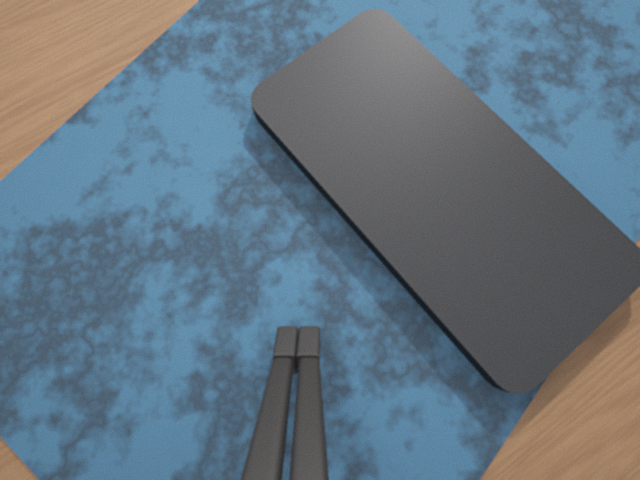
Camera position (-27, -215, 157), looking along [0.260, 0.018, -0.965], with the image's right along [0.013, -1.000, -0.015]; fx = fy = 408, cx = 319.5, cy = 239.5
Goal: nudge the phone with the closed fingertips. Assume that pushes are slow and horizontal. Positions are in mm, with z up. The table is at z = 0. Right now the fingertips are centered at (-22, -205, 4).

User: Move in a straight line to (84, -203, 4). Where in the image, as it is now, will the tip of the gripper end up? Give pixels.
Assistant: (302, 85)

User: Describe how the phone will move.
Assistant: It slides, and turns clockwise by about 20° (seen from above).
